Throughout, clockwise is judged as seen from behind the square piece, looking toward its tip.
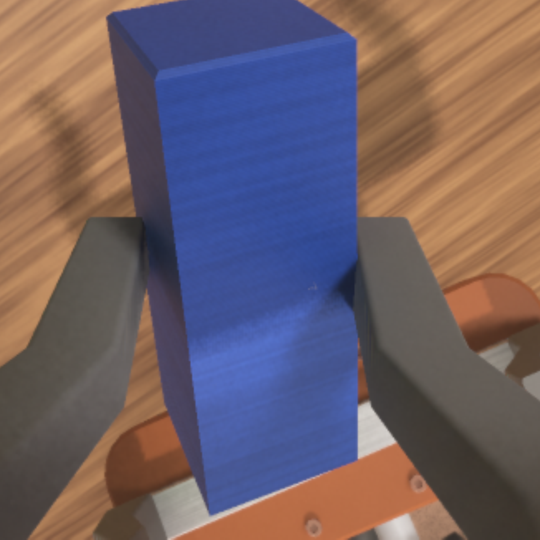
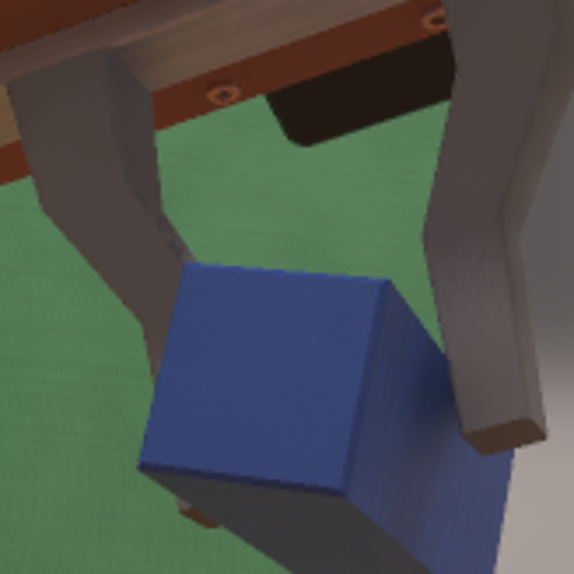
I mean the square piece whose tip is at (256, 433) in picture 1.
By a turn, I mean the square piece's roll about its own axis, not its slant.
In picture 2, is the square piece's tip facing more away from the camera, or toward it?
toward
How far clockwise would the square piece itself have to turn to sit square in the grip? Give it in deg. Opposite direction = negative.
21
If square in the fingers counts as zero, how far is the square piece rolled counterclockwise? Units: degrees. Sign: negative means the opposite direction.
21
